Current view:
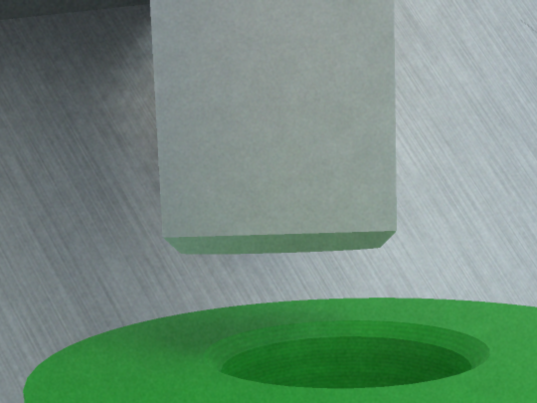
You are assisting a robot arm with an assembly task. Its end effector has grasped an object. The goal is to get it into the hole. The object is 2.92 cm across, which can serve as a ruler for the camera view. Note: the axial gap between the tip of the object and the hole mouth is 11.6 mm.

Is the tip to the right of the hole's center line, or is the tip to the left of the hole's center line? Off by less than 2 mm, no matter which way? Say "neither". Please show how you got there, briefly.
Tip at (281, 249), hole at (344, 346)
Gap along the axis ≈ 11.6 mm
Pushed straight in, it lands at (284, 339)
Its miss has a component of 59.9 px left
Scale that way ≈ 7.96 px/mm
Offset = 59.9 / 7.96 = 7.5 mm
Final answer: Left
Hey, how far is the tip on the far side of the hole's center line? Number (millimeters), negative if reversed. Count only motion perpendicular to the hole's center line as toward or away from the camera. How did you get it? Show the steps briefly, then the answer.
Tip at (281, 249), hole at (344, 346)
Gap along the axis ≈ 11.6 mm
Pushed straight in, it lands at (284, 339)
Its miss has a component of 9.4 px to the far side
Scale that way ≈ 1.78 px/mm
Offset = 9.4 / 1.78 = 5.3 mm
Final answer: +5.3
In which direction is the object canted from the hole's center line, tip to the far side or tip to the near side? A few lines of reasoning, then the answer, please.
If it were straight, the object would be seen about 86° from end-on
It's seen about 88° from end-on
Its rear end leans 88 - 86 = 2° to the far side, so its tip points to the near side
Final answer: Near side
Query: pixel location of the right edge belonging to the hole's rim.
(467, 343)
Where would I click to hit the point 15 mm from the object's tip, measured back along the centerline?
(277, 128)
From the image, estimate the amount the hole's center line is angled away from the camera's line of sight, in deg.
77
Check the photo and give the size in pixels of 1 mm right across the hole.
8.2
